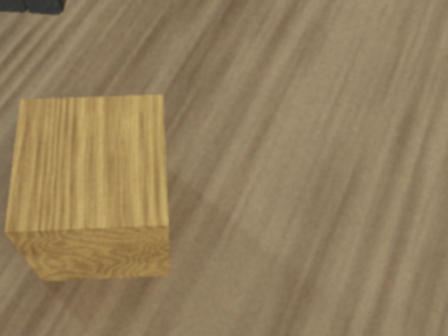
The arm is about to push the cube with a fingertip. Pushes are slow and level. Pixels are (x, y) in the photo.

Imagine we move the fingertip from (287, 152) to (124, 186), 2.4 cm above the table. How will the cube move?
It slides along with almost no turn.
